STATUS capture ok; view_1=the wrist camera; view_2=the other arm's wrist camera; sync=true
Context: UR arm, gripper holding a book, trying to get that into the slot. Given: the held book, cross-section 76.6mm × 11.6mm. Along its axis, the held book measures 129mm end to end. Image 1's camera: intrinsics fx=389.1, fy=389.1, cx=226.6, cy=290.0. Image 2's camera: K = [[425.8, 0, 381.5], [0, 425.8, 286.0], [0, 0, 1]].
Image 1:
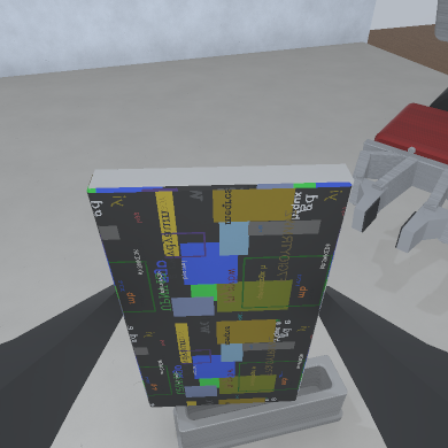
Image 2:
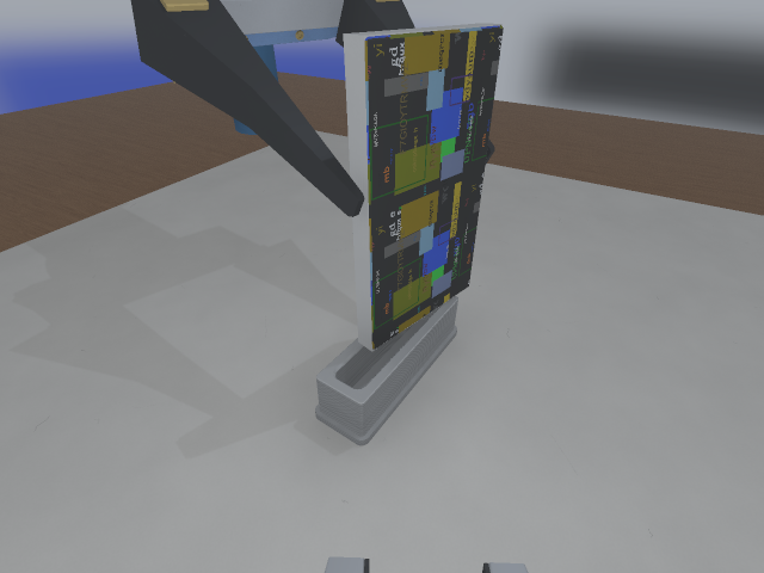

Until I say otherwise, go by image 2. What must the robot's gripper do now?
Turn the book 11.0 degrees counterclockwise, as seen from its top. Move the book 10.9 mm left and 16.8 mm closer to the camera. Then slide it straight in.
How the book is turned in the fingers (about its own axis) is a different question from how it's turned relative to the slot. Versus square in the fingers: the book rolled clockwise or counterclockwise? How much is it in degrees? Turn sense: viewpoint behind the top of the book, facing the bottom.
2.8 degrees counterclockwise
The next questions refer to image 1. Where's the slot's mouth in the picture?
(259, 390)
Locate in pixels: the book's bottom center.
(223, 395)
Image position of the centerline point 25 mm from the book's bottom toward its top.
(222, 369)
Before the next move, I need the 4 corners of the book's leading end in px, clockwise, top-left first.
(152, 390), (292, 384), (295, 400), (150, 407)
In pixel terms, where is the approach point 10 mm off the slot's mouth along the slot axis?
(260, 379)
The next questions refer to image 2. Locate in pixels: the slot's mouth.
(395, 332)
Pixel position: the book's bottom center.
(418, 312)
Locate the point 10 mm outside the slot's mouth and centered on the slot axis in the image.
(396, 316)
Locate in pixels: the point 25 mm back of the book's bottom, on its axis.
(420, 272)
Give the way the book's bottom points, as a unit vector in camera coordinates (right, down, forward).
[0.01, 0.82, 0.57]
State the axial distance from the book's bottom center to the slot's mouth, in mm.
0.5
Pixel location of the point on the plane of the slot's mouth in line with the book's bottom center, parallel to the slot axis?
(418, 312)
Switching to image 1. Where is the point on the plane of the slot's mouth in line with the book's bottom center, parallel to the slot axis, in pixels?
(223, 395)
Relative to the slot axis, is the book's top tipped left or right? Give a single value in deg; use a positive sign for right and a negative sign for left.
0.4
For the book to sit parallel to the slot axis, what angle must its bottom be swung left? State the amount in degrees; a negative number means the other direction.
-0.4
